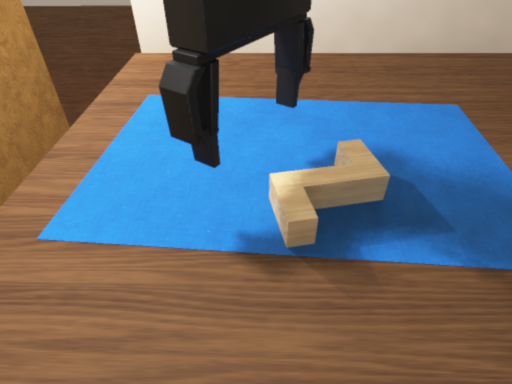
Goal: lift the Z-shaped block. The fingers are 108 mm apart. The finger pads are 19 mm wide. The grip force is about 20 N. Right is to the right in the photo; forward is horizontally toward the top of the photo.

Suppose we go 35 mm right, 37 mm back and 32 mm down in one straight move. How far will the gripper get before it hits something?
All the way
